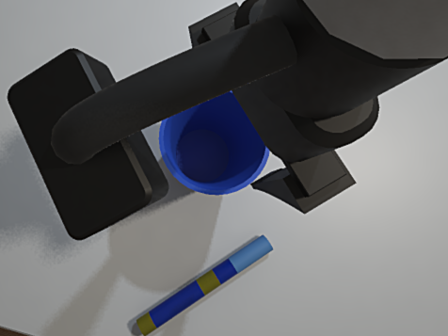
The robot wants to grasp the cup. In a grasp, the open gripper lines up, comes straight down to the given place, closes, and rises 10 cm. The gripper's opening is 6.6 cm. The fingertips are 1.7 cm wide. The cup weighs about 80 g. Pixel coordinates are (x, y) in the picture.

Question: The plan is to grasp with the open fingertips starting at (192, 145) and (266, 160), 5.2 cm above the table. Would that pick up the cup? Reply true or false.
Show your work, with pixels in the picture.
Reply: Way in: clear.
The fingers overlap it by 4.8 cm from their tips.
Width at the pads: 0.4 cm
Once gripped, the pads press on it about 10° from head-on.
Weight: about 80 g
Center of mass: (207, 148), 3.8 cm horizontally from the middle of where it's gripped
The pads can hold that.
Answer: true
